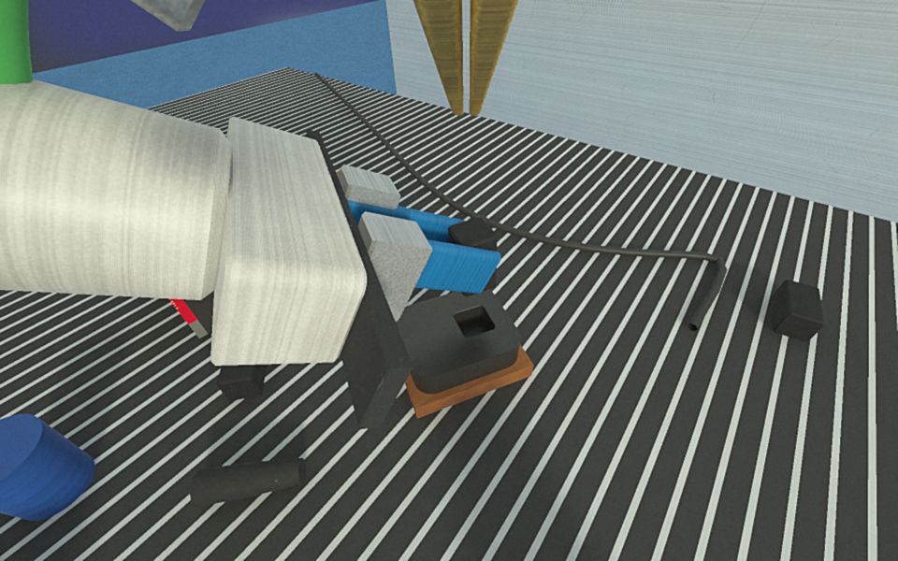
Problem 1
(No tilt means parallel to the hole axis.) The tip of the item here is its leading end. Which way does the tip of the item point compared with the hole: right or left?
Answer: Right
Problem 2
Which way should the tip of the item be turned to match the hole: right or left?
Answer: Left
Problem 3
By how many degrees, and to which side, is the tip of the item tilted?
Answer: 2° to the right
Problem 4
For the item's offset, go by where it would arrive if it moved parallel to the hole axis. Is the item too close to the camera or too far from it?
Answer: Too far
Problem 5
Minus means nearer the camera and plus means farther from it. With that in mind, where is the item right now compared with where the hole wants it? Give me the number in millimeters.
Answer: +3.4 mm
